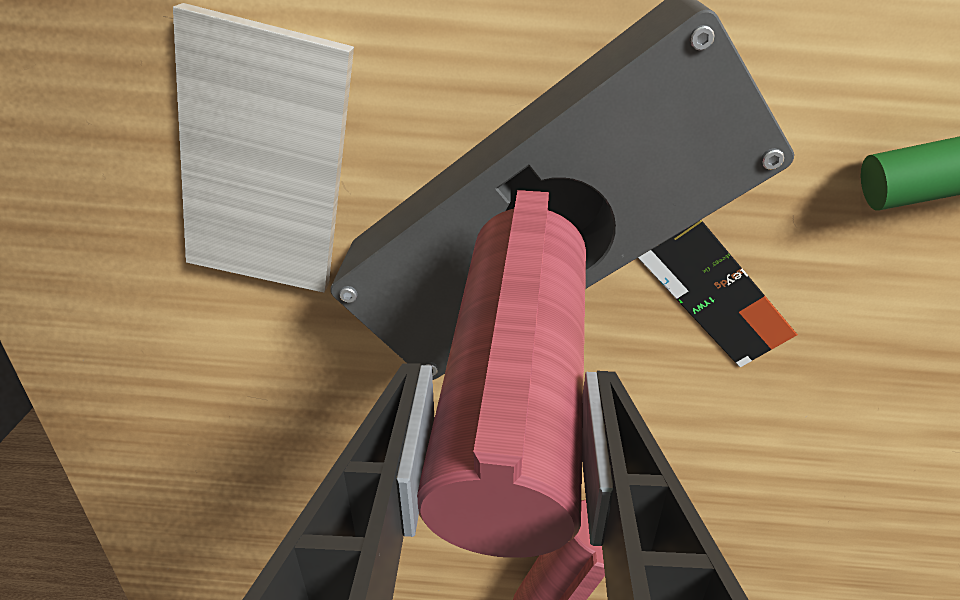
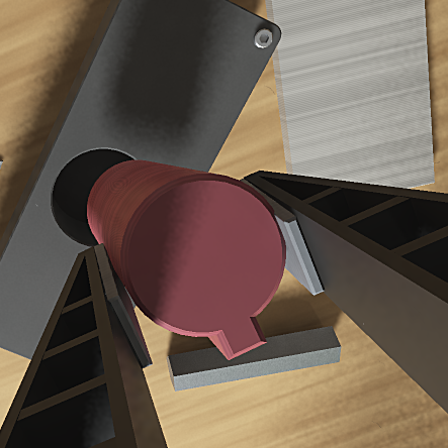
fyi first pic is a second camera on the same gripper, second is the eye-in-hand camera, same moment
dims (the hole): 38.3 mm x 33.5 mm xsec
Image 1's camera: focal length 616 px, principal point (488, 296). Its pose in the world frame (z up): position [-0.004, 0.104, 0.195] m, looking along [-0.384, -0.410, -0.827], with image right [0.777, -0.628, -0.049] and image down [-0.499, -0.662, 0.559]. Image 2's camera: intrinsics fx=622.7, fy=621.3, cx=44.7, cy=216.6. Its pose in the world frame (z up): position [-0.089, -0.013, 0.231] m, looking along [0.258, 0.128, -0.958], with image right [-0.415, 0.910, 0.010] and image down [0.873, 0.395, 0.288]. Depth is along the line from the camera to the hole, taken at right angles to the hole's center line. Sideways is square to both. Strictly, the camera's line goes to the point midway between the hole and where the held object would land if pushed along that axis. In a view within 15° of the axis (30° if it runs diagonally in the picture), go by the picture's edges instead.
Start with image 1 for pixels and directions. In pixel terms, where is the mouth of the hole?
(557, 231)

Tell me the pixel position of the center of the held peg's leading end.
(530, 250)

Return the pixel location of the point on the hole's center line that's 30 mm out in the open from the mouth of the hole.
(562, 286)

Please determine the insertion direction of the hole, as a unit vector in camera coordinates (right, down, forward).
[0.05, -0.56, 0.83]

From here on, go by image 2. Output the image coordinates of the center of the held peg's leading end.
(135, 209)

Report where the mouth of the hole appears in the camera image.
(102, 198)

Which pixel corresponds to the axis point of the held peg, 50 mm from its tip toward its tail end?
(170, 233)

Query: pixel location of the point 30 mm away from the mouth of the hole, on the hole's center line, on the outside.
(112, 225)

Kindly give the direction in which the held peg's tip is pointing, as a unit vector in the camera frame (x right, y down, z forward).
[-0.01, -0.12, 0.99]

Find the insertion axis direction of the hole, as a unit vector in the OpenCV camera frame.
[-0.01, -0.29, 0.96]

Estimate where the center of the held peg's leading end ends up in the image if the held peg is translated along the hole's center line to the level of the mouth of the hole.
(128, 195)

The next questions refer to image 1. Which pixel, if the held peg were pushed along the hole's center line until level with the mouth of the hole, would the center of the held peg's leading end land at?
(529, 222)

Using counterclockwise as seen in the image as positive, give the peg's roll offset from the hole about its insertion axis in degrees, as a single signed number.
-39

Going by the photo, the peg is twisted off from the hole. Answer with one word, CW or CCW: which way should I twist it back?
CCW

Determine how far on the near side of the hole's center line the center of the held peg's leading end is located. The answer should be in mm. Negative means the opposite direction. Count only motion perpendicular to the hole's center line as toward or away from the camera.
3.5

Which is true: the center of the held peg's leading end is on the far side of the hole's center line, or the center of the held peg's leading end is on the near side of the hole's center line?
Near side

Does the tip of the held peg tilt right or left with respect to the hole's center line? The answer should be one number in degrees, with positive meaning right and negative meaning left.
5

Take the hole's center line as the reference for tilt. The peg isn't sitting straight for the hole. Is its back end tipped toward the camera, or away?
Away

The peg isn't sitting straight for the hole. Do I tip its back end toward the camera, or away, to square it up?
Toward

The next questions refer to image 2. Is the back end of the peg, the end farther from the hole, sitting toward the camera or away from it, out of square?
Toward the camera

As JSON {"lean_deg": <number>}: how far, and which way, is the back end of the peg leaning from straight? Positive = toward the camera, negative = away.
{"lean_deg": 9}

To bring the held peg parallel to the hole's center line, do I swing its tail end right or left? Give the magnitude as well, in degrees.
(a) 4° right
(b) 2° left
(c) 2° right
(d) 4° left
d
